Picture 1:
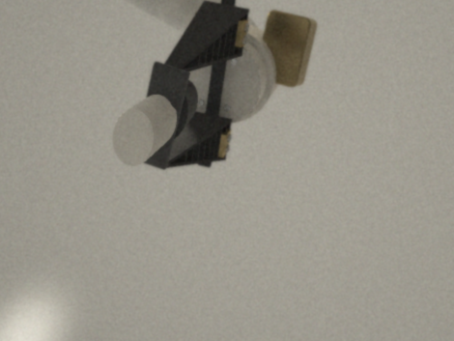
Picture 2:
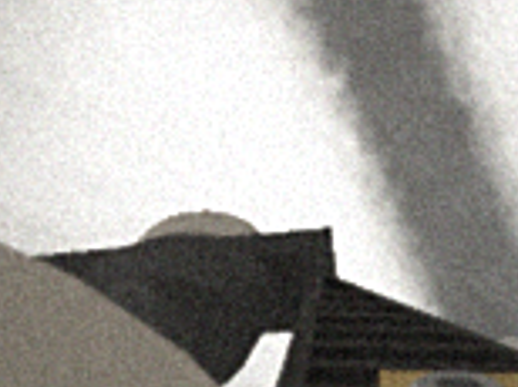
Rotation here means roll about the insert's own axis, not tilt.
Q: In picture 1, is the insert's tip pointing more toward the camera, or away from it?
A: Toward
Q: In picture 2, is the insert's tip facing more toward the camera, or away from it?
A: Away
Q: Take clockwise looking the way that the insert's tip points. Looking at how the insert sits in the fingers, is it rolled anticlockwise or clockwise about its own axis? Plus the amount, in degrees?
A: Anticlockwise, 7 degrees
